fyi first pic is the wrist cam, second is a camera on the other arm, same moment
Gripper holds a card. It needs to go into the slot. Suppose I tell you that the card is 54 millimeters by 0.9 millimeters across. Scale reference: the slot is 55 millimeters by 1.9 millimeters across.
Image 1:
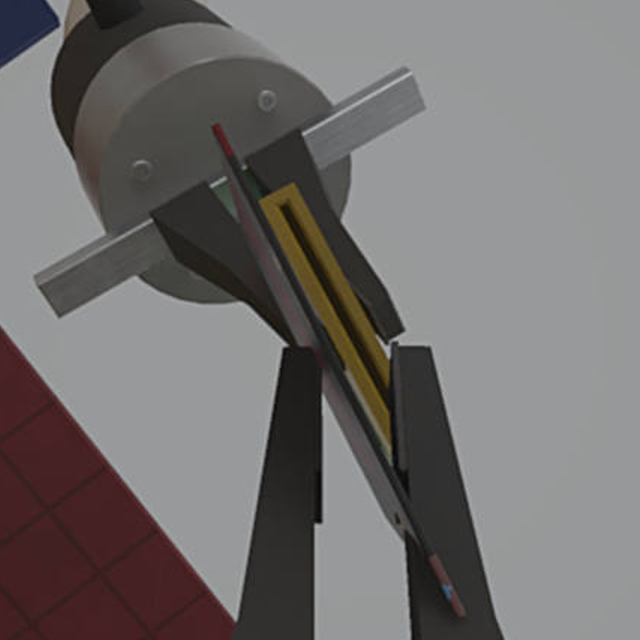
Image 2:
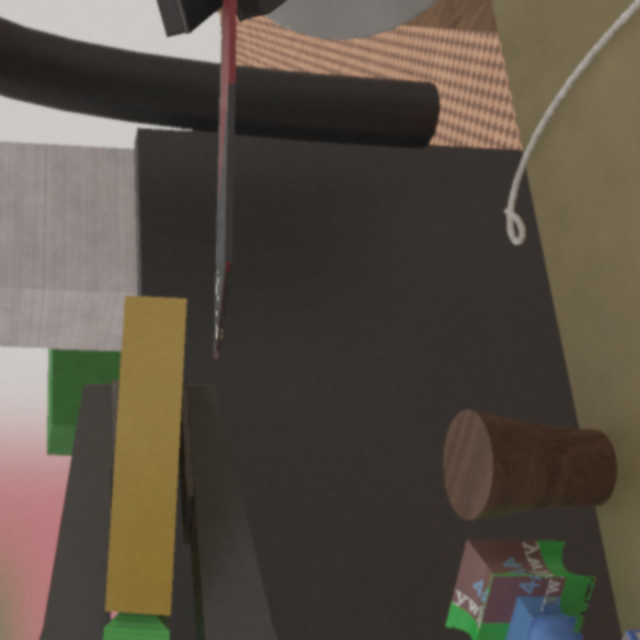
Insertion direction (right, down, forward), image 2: [-0.06, 0.98, -0.18]

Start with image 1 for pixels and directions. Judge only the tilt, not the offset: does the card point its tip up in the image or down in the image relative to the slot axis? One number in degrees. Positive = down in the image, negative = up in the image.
0

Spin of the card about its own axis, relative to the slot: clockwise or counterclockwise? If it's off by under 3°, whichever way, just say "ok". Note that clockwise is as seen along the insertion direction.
ok
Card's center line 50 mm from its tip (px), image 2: (227, 9)

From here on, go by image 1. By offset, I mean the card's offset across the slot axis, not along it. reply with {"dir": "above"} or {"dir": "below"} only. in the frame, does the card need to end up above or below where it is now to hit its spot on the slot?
{"dir": "above"}

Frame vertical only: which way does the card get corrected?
Toward the top
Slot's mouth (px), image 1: (355, 340)

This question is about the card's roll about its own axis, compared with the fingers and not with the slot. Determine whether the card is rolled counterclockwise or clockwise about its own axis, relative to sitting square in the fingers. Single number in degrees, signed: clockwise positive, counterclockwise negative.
-26

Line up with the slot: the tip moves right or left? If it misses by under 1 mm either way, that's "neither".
Right
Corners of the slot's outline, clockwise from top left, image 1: (279, 209), (288, 204), (432, 472), (423, 477)
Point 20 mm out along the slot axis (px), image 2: (164, 217)
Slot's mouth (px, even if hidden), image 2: (156, 350)
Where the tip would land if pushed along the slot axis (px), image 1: (316, 374)
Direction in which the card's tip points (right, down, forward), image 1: [-0.04, 0.05, 1.00]
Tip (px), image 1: (316, 374)
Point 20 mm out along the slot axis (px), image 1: (359, 334)
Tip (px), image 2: (221, 319)

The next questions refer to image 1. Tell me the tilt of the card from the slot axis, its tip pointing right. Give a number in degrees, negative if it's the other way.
-2
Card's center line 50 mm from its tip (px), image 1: (325, 372)
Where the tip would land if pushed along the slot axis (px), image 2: (219, 356)

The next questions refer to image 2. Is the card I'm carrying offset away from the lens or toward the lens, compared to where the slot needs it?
It's offset away from the lens.

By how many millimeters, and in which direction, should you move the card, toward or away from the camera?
2.2 mm toward the camera
